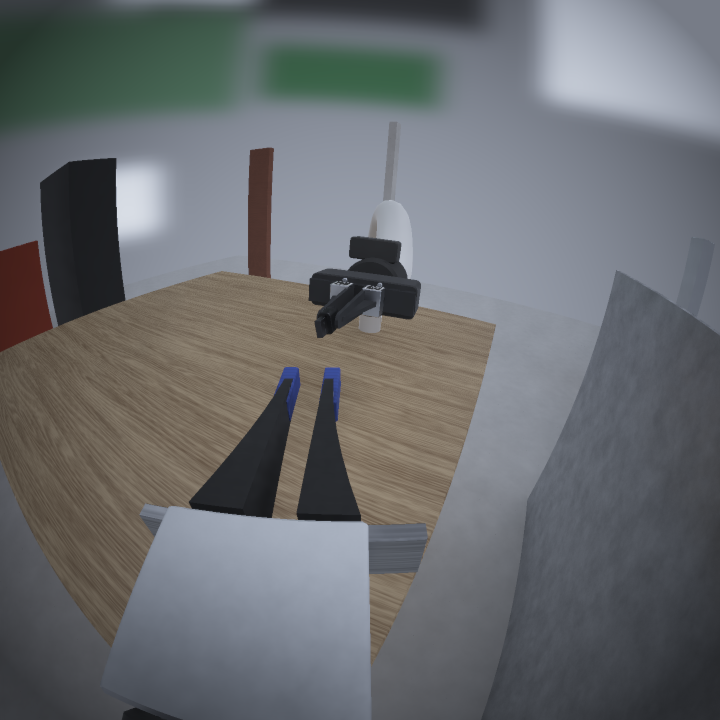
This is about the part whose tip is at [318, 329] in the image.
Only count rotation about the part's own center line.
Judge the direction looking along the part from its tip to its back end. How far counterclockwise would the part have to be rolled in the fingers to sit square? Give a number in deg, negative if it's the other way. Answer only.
-11.9
